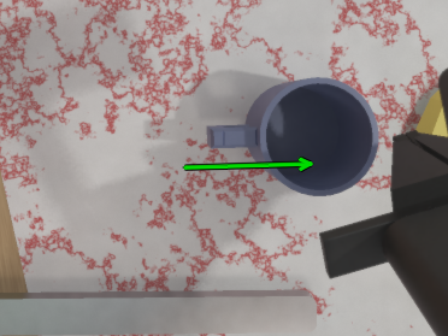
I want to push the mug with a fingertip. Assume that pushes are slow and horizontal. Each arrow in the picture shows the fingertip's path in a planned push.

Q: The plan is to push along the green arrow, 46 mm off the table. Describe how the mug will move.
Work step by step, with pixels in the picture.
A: The push goes from [185, 167] to [310, 163].
In the picture, it goes mostly right.
The center of mass is at [293, 133]. Projected to the push's height, it's at [297, 134].
The push's line passes below the center of mass.
Pushing right, below the center of mass, turns it counterclockwise.
Answer: It slides, and turns counterclockwise by about 40° (seen from above).
